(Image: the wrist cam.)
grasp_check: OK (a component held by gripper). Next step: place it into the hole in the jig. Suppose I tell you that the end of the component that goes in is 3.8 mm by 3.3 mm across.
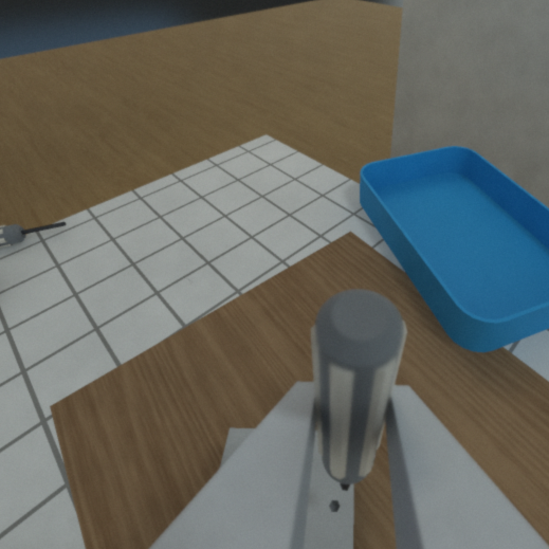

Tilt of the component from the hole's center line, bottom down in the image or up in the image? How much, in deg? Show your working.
Bottom at [345, 485]
50 mm back along its center line: [349, 435]
If it were straight, that would be at [344, 431]
The difference has a component of 3.8 px down in the image
At about 3.81 px/mm, that's 3.8 / 3.81 = 1.0 mm
Its top leans asin(1.0 / 50) = 1° that way, so its bottom points up in the image
Answer: 1° up
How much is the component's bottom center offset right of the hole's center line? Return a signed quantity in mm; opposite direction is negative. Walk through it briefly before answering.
Bottom at [345, 485], hole at [334, 505]
Gap along the axis ≈ 27.5 mm
Pushed straight in, it lands at [345, 505]
Its miss has a component of 10.9 px right
Scale that way ≈ 2.38 px/mm
Offset = 10.9 / 2.38 = 4.6 mm
Answer: 4.6
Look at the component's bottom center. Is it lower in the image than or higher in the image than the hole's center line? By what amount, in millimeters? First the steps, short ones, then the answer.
Bottom at [345, 485], hole at [334, 505]
Gap along the axis ≈ 27.5 mm
Pushed straight in, it lands at [345, 505]
Its miss has a component of 0.5 px up in the image
Scale that way ≈ 2.94 px/mm
Offset = 0.5 / 2.94 = 0.2 mm
Answer: 0.2 mm higher
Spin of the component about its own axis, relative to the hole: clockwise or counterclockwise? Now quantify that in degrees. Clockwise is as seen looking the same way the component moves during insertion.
Unclear from this view: probably between 11° clockwise and 17° counterclockwise. A closer look or another angle would help.
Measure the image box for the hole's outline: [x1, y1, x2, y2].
[329, 500, 339, 512]
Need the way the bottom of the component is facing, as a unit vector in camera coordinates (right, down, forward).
[-0.03, 0.75, 0.66]
